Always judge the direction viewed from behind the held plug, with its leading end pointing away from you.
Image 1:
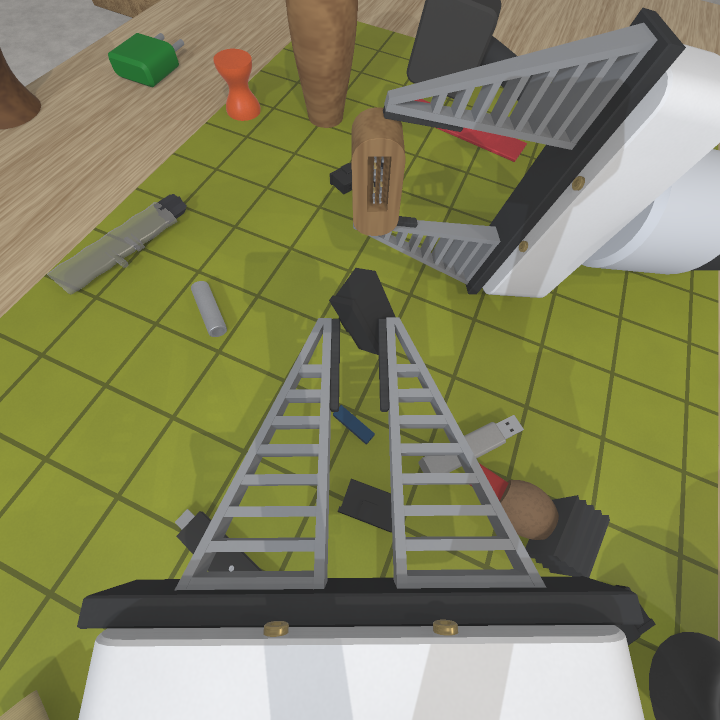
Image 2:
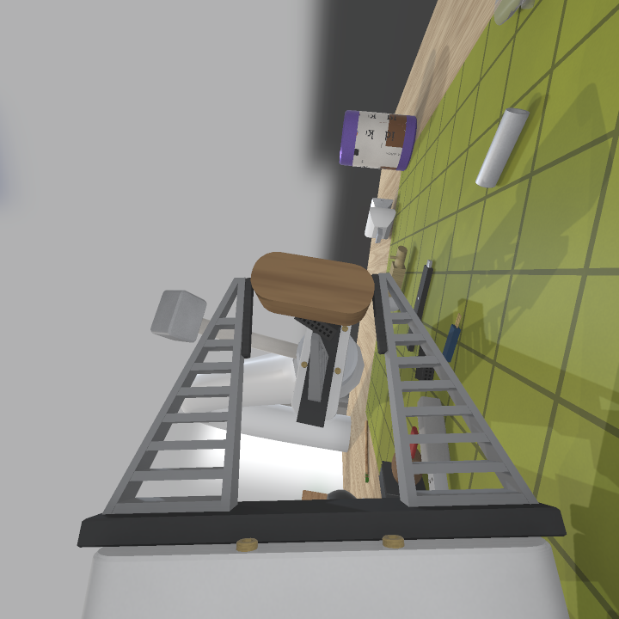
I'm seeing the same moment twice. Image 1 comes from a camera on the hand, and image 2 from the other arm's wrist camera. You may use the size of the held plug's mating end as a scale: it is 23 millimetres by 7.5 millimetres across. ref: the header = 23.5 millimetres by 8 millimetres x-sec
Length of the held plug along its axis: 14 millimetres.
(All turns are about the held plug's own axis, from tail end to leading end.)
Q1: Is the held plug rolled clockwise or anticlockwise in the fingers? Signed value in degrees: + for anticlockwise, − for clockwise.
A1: 23.9
